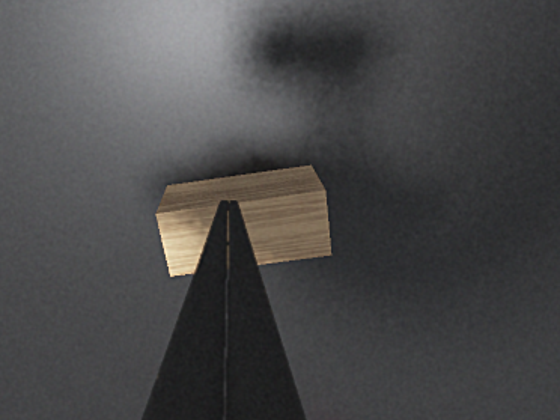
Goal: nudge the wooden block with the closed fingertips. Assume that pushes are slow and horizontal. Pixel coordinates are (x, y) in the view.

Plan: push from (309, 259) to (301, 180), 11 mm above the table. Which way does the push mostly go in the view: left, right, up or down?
up

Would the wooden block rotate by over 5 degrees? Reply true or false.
true
